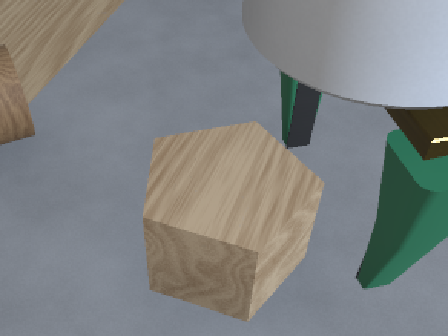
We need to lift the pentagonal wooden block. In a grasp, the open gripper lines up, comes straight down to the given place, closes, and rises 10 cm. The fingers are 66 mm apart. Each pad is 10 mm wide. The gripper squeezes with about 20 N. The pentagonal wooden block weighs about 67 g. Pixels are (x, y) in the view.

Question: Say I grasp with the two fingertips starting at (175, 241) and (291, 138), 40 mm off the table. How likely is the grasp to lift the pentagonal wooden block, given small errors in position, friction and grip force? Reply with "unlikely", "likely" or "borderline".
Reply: borderline
